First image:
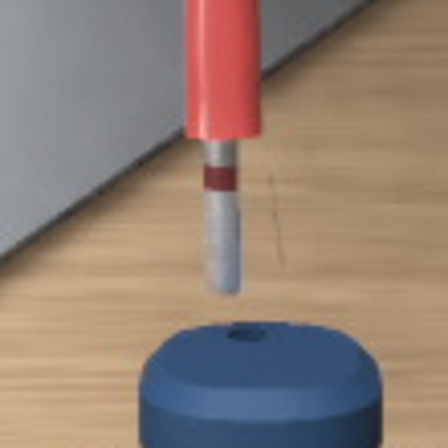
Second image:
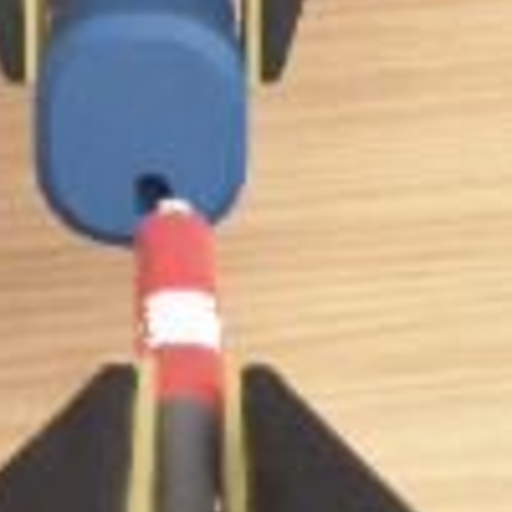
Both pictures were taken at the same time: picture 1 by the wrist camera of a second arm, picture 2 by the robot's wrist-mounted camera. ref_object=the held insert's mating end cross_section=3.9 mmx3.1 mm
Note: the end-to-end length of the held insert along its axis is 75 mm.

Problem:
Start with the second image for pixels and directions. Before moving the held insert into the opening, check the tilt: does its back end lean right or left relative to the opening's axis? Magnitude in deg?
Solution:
1 degree right
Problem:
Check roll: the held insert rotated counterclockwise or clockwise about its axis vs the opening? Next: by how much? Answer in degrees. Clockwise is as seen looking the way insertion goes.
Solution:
Unclear from this view: probably between 17 degrees clockwise and 14 degrees counterclockwise. A closer look or another angle would help.
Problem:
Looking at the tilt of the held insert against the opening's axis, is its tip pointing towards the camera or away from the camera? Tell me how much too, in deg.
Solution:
1 degree towards
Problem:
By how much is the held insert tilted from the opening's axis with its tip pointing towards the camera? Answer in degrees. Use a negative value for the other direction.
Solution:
1
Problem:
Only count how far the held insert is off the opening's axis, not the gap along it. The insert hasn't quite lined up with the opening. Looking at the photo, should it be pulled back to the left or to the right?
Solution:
It should be pulled back to the left.
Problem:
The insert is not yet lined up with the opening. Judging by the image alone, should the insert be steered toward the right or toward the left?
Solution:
Toward the left
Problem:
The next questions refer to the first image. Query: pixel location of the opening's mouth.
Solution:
[251, 334]
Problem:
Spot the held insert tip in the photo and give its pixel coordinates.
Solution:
[227, 290]
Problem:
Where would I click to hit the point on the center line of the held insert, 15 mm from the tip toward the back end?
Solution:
[224, 121]
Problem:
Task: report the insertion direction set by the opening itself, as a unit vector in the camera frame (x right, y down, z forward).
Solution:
[0.00, 0.97, 0.23]
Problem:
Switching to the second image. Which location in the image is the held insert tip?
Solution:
[171, 216]
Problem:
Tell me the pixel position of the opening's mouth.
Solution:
[149, 196]
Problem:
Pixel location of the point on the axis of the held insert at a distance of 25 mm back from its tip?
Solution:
[176, 320]
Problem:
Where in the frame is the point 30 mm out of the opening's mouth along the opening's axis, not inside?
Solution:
[146, 313]
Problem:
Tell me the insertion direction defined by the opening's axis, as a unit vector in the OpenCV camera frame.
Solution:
[0.00, -0.26, 0.97]
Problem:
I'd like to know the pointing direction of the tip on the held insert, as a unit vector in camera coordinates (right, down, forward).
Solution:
[-0.02, -0.27, 0.96]
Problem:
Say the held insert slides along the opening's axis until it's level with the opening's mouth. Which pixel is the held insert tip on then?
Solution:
[171, 203]
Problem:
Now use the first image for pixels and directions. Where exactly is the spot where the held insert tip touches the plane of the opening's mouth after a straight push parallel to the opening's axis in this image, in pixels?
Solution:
[228, 332]
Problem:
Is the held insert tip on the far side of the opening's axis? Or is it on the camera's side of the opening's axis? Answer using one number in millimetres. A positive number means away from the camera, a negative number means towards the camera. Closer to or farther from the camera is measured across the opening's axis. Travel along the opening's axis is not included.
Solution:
0.7
